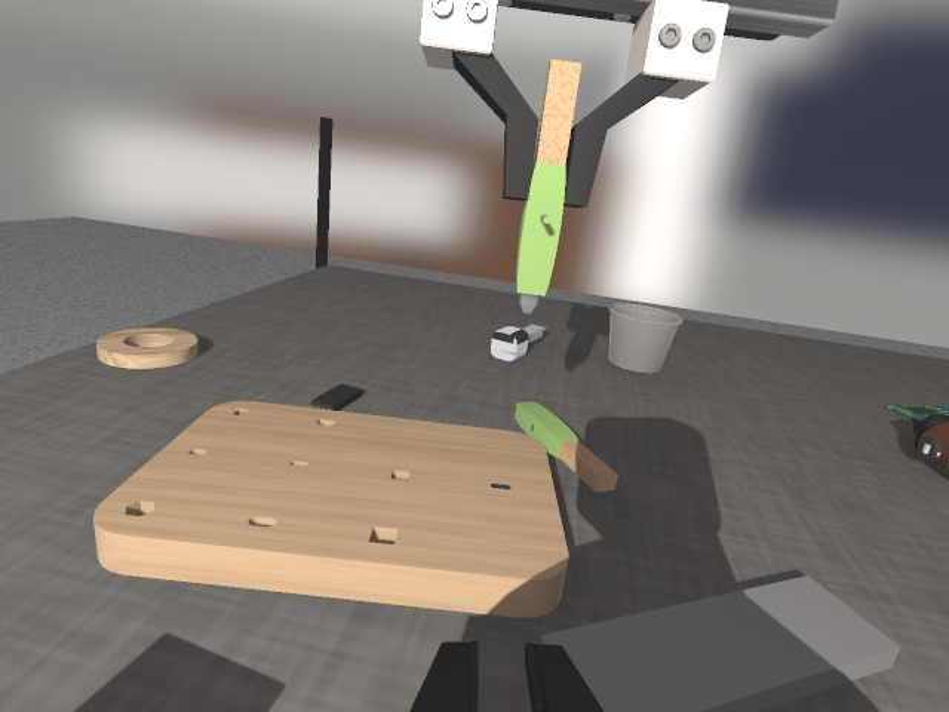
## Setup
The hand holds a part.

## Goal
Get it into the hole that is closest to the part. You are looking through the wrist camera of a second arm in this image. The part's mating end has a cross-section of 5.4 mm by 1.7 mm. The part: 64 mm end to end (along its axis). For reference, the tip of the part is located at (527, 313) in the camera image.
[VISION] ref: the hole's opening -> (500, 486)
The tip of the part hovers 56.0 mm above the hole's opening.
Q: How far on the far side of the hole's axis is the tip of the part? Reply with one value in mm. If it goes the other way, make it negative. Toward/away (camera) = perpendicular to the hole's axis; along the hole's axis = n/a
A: 0.0

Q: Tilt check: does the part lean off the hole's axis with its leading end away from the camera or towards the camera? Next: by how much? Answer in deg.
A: 0 degrees

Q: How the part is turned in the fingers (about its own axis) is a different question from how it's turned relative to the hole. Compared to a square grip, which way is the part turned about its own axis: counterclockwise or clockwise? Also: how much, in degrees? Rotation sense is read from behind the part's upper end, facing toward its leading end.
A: Can't tell exactly from this view: somewhere between 22 degrees clockwise and 14 degrees counterclockwise. A closer look or another angle would help.

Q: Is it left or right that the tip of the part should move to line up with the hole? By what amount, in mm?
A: 0.0 mm

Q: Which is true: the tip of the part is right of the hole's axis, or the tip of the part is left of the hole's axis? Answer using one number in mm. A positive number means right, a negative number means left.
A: 0.0

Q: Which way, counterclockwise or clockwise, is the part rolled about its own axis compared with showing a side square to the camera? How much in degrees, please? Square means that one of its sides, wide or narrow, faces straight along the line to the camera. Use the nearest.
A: Can't tell exactly from this view: somewhere between 24 degrees clockwise and 12 degrees counterclockwise. A closer look or another angle would help.

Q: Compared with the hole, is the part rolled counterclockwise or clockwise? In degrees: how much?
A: Unclear from this view: probably between 21 degrees clockwise and 16 degrees counterclockwise. A closer look or another angle would help.
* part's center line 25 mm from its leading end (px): (540, 222)
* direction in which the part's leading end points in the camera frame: [-0.12, 0.94, 0.31]
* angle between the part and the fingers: 5 degrees
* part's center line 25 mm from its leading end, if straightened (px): (540, 222)
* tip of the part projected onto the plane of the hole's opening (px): (500, 486)
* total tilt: 0 degrees
